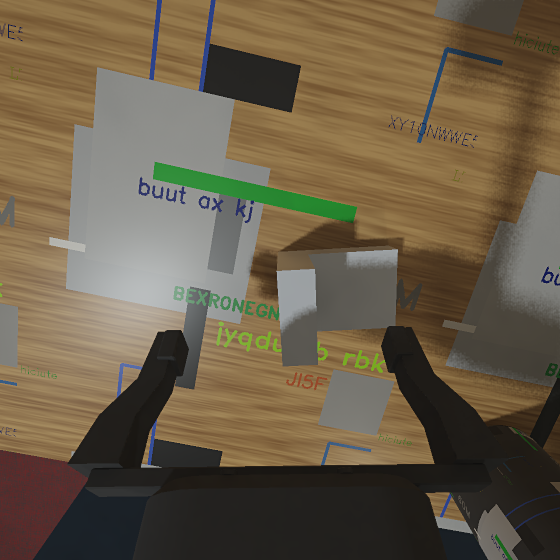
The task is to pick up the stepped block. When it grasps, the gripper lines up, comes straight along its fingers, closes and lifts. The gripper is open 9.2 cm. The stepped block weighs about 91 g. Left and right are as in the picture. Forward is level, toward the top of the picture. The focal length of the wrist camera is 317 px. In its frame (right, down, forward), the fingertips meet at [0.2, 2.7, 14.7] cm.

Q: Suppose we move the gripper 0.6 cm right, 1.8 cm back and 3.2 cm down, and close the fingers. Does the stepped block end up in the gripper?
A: Yes
